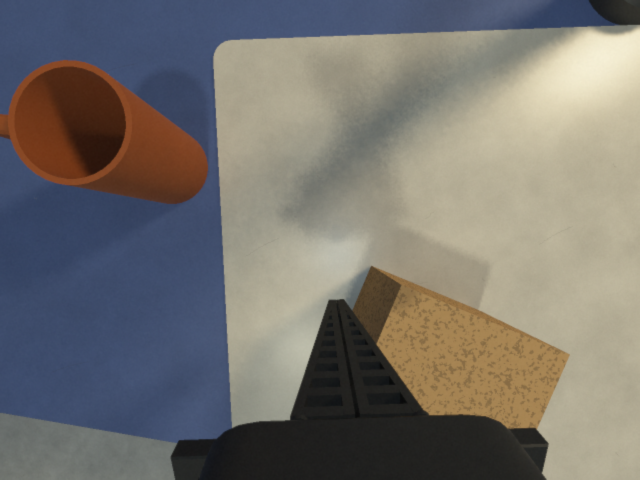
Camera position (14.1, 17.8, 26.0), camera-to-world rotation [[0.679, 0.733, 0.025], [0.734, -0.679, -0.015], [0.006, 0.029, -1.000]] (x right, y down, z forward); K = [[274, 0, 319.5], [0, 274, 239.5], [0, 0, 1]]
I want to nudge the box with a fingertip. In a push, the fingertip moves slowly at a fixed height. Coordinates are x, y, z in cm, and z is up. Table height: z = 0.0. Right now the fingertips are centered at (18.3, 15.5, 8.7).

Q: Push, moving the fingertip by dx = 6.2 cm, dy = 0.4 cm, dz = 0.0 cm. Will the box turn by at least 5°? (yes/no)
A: yes

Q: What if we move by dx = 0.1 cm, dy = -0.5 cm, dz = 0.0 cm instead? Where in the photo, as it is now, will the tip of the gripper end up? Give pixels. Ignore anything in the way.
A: (331, 312)

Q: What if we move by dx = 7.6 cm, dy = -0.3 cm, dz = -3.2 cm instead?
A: (398, 369)
